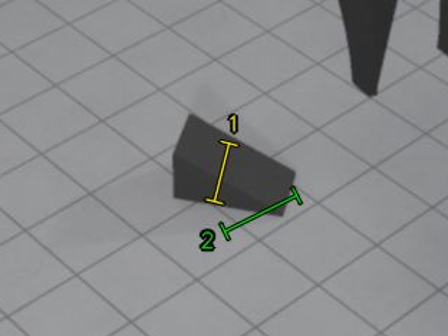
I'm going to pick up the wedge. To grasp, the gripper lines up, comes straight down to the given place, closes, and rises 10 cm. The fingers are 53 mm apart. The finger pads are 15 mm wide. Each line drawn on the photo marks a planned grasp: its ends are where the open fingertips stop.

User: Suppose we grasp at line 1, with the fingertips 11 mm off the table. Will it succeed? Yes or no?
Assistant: Yes
